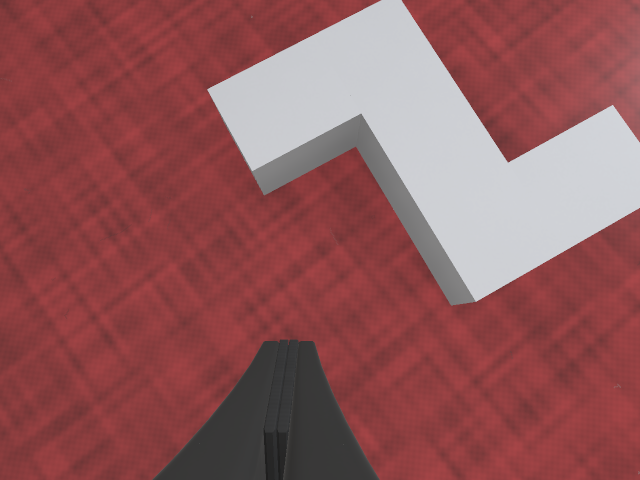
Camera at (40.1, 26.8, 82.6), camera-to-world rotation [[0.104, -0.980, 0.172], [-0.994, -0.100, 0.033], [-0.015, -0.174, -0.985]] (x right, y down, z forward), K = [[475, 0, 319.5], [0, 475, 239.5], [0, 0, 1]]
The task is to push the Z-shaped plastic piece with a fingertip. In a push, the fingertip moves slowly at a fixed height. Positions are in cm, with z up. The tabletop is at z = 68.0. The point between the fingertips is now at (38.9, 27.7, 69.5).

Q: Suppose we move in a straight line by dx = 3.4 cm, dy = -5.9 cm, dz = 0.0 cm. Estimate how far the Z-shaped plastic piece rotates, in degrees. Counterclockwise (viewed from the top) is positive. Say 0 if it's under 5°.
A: 23

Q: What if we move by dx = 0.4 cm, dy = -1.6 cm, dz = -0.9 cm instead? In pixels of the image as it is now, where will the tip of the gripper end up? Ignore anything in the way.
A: (348, 356)
